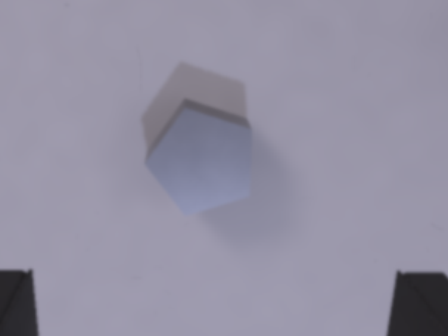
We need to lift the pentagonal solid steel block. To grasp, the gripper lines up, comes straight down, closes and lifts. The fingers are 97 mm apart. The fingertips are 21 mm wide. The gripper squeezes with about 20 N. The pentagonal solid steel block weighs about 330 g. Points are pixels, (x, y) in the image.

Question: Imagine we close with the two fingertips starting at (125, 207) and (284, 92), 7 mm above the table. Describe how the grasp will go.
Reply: It's held firmly, and lifts cleanly.
